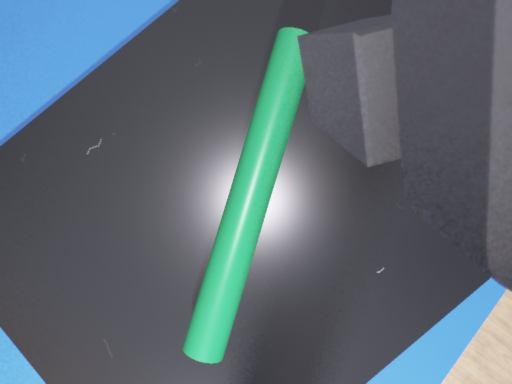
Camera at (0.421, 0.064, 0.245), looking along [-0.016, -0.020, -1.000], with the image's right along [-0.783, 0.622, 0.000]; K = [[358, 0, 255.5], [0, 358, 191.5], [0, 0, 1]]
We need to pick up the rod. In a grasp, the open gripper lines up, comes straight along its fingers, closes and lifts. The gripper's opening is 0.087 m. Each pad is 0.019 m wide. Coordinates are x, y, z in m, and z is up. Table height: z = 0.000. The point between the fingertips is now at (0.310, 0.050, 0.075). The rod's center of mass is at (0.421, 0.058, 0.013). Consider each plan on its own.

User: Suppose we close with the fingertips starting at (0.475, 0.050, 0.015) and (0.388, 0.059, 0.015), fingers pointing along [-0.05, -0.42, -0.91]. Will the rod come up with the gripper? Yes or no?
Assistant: No

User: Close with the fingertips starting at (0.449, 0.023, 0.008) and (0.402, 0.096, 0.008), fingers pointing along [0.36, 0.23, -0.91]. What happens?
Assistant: It's held firmly, and lifts cleanly.

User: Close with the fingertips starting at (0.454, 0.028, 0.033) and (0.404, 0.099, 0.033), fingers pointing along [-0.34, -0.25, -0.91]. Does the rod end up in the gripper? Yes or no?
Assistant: No

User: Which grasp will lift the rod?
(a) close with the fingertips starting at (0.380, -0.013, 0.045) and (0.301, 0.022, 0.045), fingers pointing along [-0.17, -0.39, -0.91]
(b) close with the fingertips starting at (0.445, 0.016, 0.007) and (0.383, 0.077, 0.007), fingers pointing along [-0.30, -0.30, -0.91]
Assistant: (b)

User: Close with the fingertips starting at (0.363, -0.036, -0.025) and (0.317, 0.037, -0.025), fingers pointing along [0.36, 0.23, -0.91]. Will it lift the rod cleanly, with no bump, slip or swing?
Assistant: No.
